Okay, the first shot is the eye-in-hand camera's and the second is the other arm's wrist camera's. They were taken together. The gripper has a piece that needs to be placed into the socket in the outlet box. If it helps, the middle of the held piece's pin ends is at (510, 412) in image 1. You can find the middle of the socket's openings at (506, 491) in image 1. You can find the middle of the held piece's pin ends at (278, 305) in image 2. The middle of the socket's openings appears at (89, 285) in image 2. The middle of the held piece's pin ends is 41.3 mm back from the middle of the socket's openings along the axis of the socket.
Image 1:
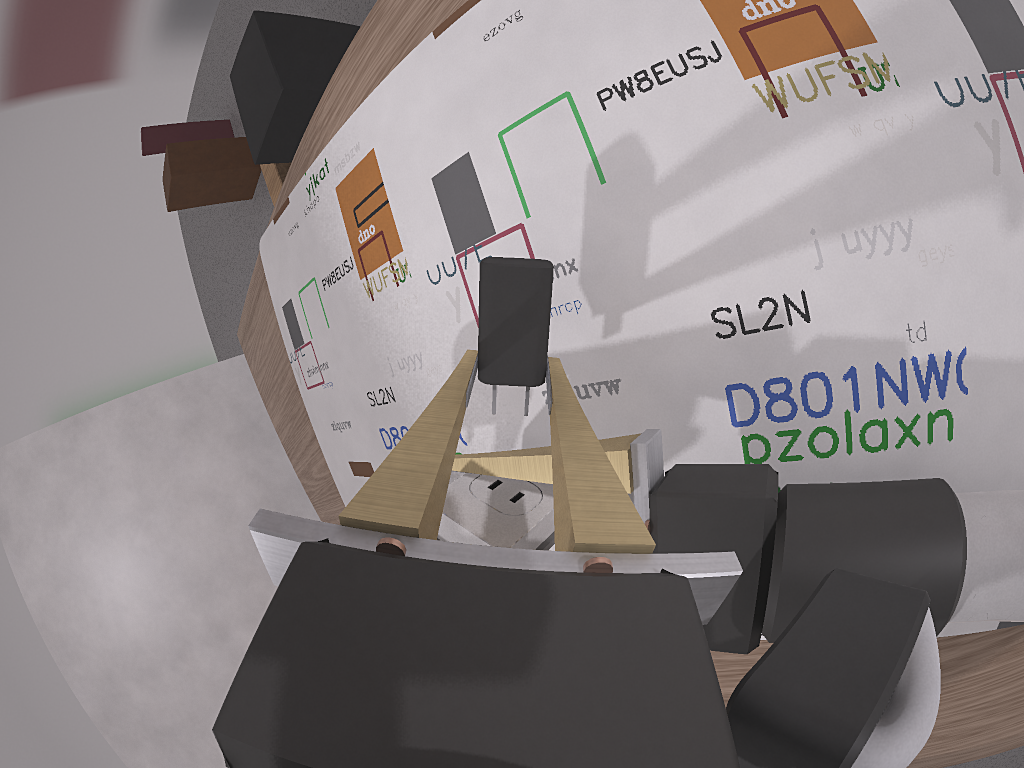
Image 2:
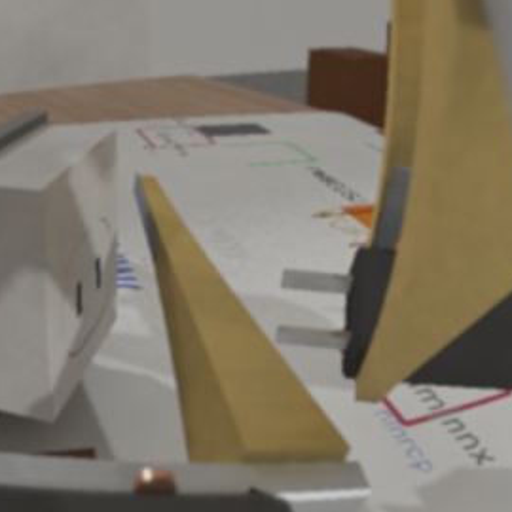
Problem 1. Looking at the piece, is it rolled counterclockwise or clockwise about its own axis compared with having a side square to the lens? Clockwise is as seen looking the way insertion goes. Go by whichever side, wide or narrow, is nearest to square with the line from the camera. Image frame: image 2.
clockwise
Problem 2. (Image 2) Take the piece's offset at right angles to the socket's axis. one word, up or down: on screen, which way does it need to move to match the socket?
down
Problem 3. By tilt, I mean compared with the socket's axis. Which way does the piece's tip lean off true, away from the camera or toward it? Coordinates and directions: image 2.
Toward
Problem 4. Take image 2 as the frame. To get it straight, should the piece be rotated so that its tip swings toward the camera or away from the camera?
Away from the camera
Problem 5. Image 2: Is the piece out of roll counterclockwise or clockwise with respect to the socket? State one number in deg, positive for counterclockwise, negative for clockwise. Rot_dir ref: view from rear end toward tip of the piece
36
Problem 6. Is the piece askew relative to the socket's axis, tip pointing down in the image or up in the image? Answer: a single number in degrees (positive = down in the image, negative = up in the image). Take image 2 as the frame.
1
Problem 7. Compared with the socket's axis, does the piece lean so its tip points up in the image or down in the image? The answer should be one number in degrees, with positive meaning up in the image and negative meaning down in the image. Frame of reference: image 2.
-1
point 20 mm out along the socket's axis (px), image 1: (509, 455)
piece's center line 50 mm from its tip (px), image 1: (515, 287)
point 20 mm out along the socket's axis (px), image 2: (178, 298)
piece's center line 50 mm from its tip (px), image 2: (501, 324)
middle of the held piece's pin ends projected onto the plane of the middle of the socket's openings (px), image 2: (91, 280)
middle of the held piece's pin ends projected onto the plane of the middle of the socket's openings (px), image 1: (502, 490)
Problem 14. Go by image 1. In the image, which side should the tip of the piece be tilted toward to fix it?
Left
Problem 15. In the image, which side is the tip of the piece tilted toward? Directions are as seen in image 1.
Right
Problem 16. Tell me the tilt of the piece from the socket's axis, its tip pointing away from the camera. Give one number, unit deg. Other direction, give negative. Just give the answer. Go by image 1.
-2
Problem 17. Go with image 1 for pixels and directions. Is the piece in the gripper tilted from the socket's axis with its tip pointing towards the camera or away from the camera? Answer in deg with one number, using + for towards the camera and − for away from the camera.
2
